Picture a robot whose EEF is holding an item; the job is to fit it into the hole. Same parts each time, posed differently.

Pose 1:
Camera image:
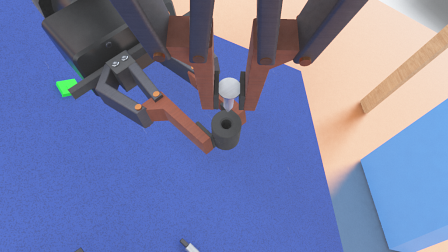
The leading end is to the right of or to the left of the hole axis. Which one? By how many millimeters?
0 mm

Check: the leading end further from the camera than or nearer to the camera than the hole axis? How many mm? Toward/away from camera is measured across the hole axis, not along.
further, 3 mm

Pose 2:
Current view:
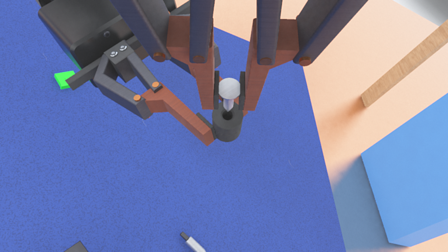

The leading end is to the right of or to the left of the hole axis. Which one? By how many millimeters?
0 mm

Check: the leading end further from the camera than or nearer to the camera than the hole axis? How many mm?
0 mm
